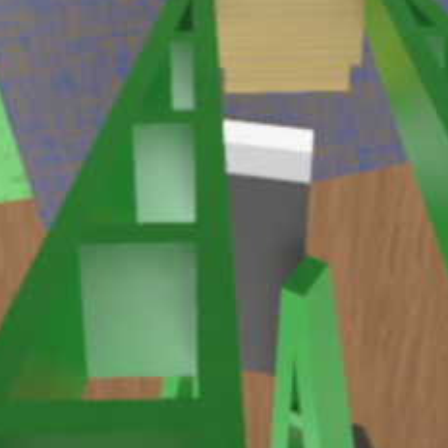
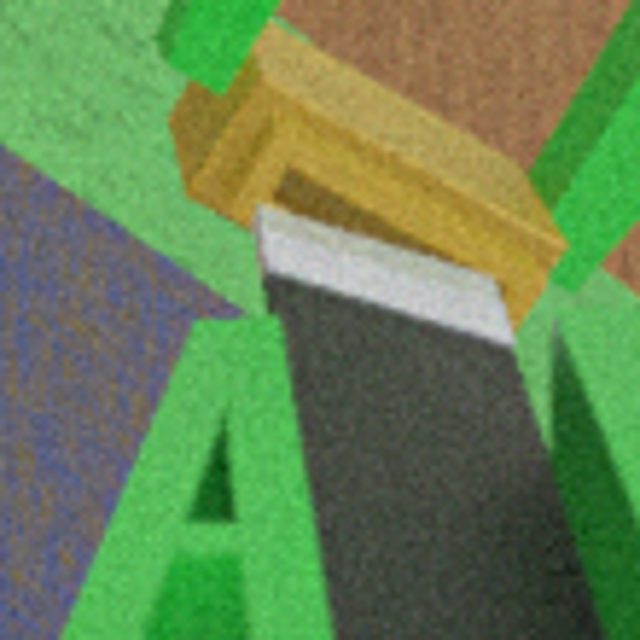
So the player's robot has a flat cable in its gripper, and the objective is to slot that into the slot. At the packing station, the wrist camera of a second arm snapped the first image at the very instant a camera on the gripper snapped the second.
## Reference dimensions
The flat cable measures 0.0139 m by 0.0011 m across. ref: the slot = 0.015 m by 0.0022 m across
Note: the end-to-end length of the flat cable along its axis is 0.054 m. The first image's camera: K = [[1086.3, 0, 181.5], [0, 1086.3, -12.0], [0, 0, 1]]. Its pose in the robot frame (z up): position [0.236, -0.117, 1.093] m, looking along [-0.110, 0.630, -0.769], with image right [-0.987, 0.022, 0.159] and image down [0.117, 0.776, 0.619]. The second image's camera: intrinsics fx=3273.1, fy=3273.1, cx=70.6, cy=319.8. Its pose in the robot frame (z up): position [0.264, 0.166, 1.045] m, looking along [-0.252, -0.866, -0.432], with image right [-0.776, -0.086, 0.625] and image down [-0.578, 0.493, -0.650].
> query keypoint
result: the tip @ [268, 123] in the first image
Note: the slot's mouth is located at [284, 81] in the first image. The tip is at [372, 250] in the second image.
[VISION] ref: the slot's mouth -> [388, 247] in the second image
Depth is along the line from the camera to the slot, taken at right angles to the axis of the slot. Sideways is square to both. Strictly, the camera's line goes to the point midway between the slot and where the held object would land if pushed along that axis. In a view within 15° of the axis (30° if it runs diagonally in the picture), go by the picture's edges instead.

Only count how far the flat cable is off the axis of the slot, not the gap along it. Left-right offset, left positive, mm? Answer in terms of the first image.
2.5 mm

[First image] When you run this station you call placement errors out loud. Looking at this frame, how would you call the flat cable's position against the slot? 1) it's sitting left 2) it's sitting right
1

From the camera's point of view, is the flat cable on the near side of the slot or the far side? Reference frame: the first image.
The near side.

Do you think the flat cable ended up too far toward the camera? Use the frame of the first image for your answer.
Yes

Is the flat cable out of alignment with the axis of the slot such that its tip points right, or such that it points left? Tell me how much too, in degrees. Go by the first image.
Right, 1°

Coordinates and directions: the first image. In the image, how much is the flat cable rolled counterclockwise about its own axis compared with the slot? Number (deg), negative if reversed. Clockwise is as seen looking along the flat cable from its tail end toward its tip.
12

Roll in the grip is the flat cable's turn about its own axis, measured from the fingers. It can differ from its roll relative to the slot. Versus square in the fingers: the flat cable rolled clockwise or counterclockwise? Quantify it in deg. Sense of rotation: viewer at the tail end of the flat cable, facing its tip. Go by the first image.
Clockwise, 20°

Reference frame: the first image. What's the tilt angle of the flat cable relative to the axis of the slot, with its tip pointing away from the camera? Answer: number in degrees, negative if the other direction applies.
-3
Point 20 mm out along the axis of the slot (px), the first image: [282, 189]
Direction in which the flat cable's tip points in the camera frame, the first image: [-0.01, -0.88, -0.48]
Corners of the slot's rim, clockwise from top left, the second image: [288, 170], [507, 292], [487, 324], [268, 202]
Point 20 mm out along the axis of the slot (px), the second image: [436, 360]
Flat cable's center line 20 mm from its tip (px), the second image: [404, 382]
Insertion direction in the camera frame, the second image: [-0.03, -0.31, 0.95]
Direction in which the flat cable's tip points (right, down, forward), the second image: [0.01, -0.35, 0.94]
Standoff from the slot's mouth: 6.9 mm
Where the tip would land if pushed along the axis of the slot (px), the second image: [358, 215]
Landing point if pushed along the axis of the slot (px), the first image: [268, 84]
